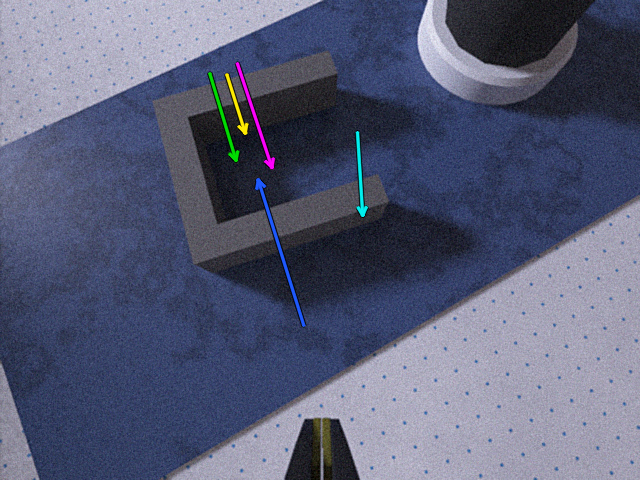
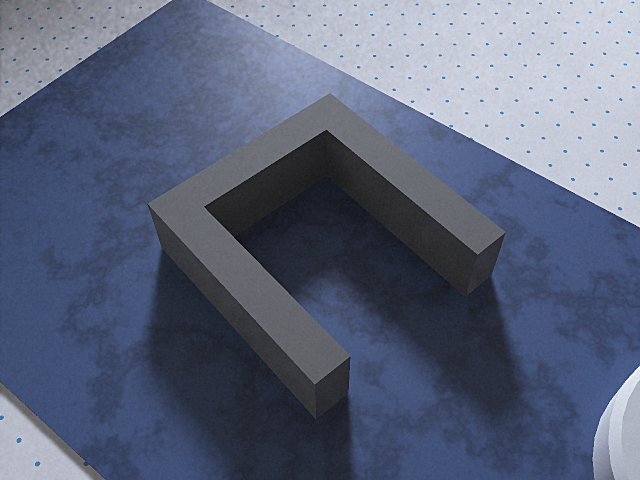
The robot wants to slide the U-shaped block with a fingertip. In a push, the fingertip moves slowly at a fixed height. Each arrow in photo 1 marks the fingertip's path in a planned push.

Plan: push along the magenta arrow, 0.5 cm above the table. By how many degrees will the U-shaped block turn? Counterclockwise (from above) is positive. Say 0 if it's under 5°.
-19
